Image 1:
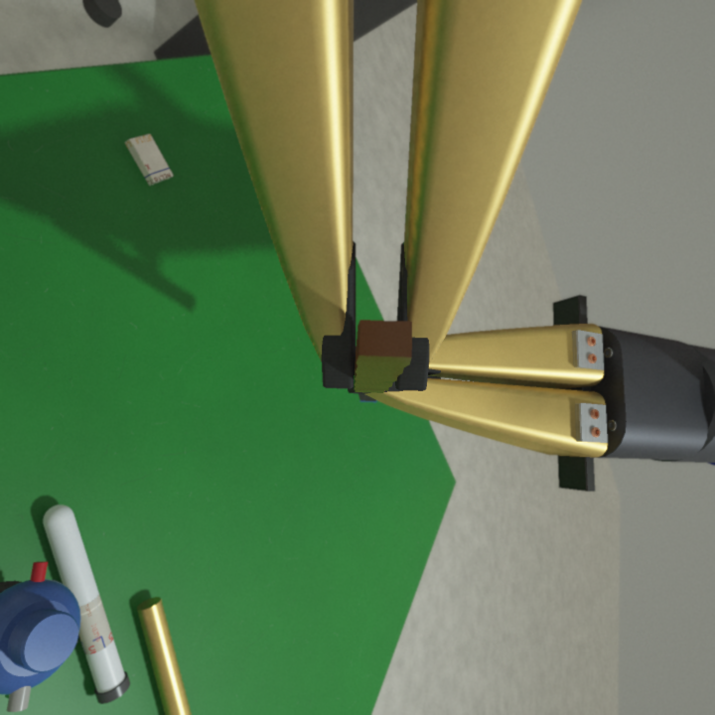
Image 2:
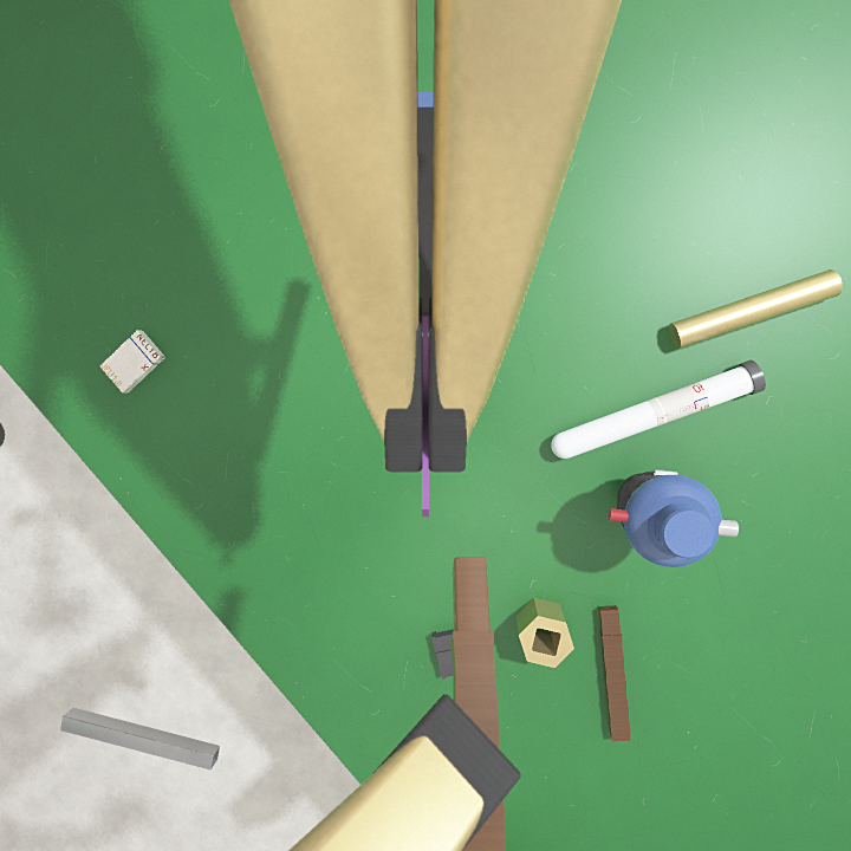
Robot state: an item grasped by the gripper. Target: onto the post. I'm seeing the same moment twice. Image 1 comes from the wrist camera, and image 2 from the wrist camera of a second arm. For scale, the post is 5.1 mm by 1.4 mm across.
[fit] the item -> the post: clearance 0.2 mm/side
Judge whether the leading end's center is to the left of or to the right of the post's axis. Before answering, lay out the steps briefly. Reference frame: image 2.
Leading end at (468, 564), post at (425, 513)
Gap along the axis ≈ 11.6 mm
Pushed straight on, it lands at (466, 510)
Its miss has a component of 41.4 px right
Scale that way ≈ 4.67 px/mm
Offset = 41.4 / 4.67 = 8.9 mm
=> right
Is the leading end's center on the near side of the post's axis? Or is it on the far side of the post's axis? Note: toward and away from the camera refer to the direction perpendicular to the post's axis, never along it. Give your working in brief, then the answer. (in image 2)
Leading end at (468, 564), post at (425, 513)
Gap along the axis ≈ 11.6 mm
Pushed straight on, it lands at (466, 510)
Its miss has a component of 2.5 px to the near side
Scale that way ≈ 1.58 px/mm
Offset = 2.5 / 1.58 = 1.6 mm
=> near side
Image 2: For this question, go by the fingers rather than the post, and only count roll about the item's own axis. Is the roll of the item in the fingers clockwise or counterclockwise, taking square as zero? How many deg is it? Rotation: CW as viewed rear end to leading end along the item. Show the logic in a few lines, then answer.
Across its leading end, its midline runs from (453, 564) to (484, 564)
Square in the fingers, that would run from (453, 564) to (484, 564)
So it's rolled about 0°
=> 0 deg
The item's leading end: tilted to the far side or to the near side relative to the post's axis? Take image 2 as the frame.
far side
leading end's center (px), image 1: (369, 383)
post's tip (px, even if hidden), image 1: (365, 363)
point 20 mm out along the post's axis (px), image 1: (364, 353)
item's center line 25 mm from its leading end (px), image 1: (373, 373)
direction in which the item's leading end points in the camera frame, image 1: [-0.02, 0.16, 0.99]
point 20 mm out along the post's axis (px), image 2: (425, 608)
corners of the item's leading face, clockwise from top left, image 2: (454, 556), (486, 556), (482, 571), (452, 571)
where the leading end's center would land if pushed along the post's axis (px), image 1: (369, 387)
